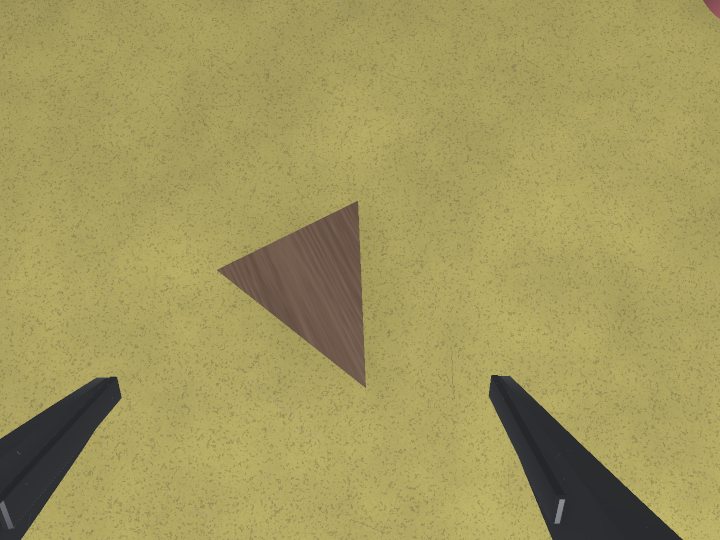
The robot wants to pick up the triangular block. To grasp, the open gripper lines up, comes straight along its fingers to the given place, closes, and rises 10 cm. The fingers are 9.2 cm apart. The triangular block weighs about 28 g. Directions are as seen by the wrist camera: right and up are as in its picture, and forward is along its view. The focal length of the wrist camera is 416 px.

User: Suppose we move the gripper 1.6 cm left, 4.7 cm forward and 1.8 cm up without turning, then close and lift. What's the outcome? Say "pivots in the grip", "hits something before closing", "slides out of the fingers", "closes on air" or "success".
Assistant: closes on air
